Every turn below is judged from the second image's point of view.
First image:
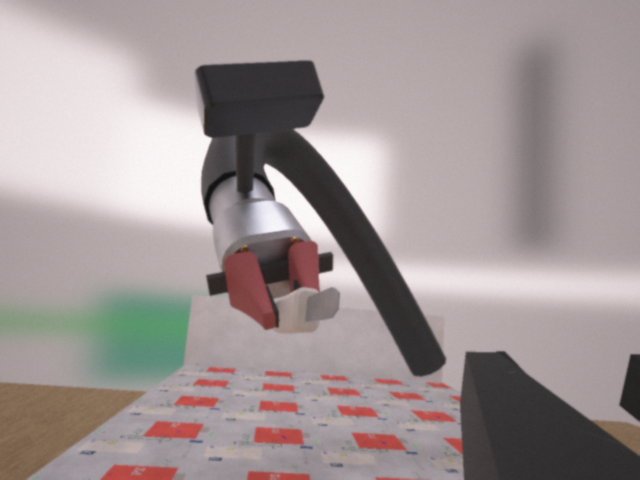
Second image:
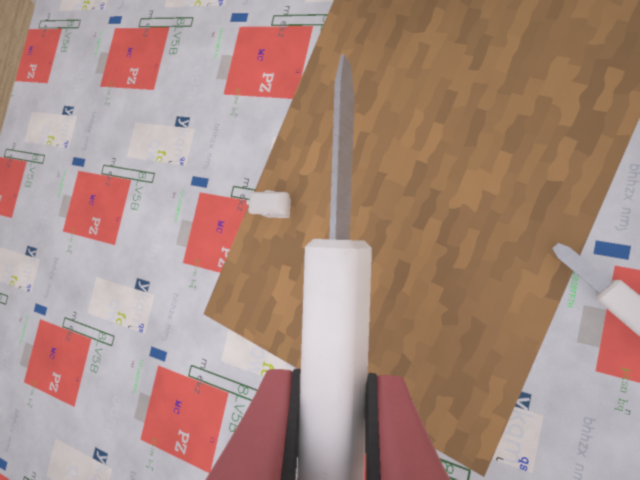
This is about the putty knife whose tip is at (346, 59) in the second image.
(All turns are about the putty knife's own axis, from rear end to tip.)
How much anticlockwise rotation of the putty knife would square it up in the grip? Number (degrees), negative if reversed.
-19
